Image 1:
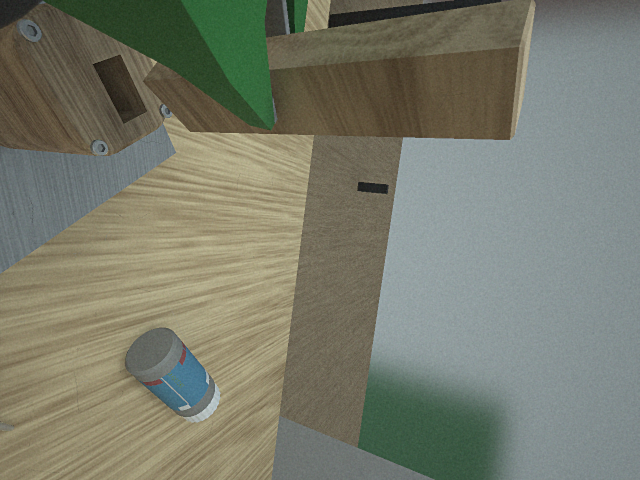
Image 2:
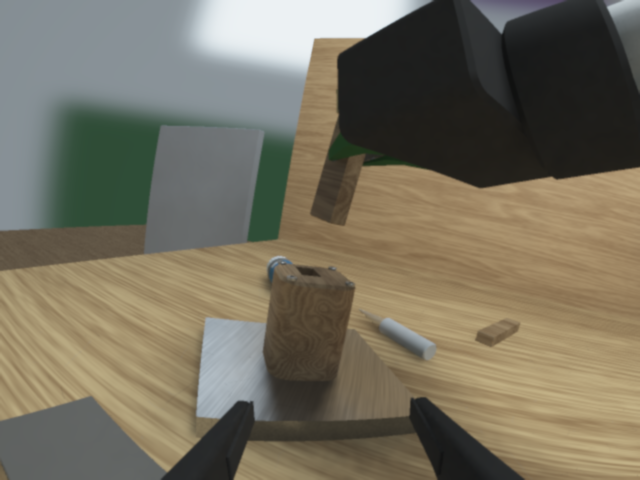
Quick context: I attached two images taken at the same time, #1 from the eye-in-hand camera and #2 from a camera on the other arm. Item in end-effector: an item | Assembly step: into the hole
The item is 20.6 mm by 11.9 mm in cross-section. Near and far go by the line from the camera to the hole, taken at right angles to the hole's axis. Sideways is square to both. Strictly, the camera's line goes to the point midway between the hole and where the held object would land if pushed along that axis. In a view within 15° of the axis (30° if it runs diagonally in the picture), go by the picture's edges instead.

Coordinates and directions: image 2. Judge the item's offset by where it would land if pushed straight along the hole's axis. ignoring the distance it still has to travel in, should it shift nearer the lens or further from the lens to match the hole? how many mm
nearer the lens, 2 mm
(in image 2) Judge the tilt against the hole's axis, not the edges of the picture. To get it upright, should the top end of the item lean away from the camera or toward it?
away
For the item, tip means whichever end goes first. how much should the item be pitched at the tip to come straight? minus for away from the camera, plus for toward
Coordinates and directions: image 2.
+2°
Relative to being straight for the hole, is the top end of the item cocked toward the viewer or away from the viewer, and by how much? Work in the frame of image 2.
Toward the viewer, 2°
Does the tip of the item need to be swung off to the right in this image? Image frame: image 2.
Yes.
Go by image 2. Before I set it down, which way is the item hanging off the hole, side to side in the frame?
Right
